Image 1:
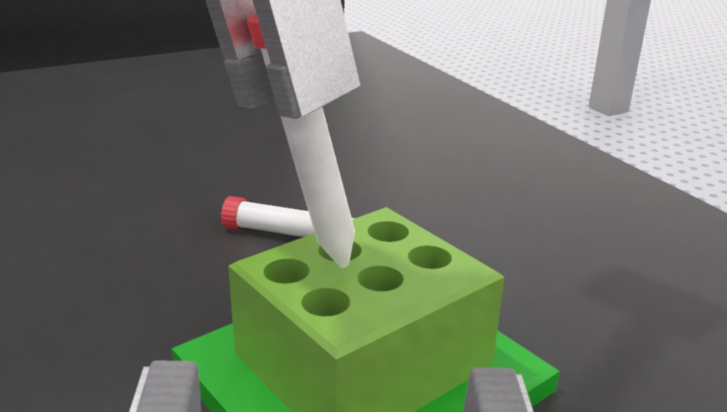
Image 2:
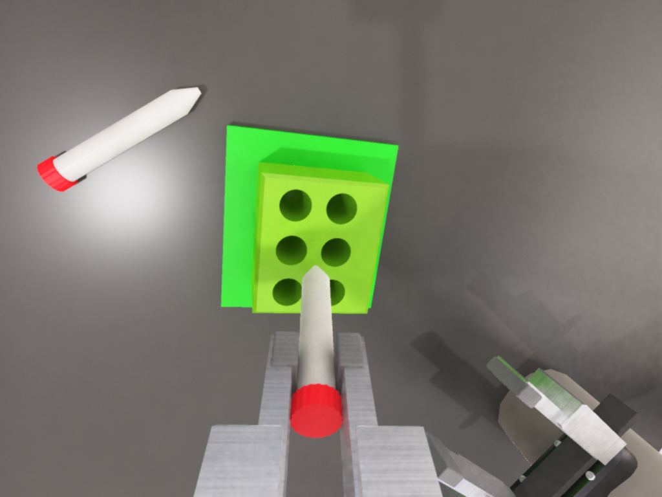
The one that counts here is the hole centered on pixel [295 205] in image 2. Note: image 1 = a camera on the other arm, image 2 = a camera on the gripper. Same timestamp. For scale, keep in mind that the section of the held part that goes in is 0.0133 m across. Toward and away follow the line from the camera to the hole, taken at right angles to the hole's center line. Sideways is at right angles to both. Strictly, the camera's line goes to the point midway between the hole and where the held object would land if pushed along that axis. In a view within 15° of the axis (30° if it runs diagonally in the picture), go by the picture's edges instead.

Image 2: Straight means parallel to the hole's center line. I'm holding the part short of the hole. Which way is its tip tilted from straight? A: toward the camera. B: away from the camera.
A
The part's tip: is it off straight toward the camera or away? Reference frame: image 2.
Toward, by 5°.
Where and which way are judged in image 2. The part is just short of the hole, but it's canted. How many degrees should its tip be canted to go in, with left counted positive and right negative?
+13°
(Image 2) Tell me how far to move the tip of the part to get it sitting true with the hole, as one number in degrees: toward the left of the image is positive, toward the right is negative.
13°
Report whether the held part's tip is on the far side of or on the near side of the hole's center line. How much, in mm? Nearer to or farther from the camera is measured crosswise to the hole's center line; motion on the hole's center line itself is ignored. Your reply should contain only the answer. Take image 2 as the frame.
33.4 mm to the far side
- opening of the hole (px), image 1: (388, 231)
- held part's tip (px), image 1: (344, 265)
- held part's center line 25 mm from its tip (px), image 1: (326, 202)
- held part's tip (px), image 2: (315, 268)
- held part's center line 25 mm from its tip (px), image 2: (315, 297)
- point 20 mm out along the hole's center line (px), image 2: (301, 216)
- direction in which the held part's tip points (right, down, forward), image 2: [-0.04, -0.50, 0.87]
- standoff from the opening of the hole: 3.0 mm
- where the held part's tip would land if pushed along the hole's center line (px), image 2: (314, 265)
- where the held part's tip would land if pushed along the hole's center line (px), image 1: (344, 272)
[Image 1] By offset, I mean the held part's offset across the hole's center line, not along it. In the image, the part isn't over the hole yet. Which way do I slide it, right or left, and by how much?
Right, 15.8 mm
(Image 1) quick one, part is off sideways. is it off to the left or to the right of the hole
to the left
